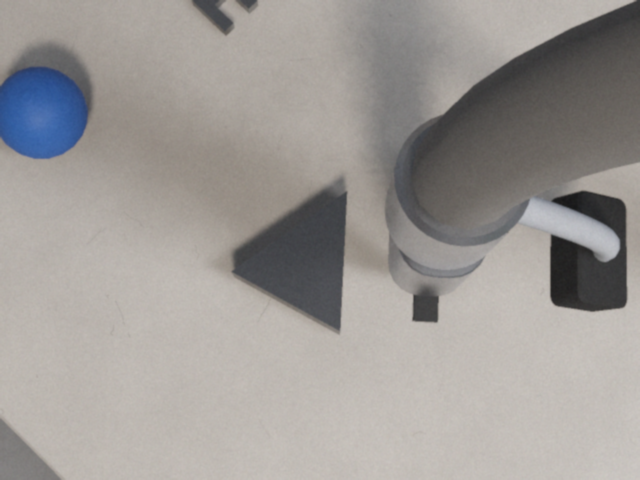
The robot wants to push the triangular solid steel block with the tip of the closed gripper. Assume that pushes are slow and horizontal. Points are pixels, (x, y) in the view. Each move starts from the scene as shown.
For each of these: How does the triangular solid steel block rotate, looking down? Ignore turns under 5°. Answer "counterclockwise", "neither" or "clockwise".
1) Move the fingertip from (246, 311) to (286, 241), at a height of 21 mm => clockwise
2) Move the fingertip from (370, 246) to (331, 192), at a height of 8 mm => counterclockwise
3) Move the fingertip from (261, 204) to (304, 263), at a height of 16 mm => neither
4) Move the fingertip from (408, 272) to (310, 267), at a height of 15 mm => neither
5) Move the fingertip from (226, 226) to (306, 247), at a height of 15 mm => clockwise
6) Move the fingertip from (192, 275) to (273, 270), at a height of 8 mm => neither
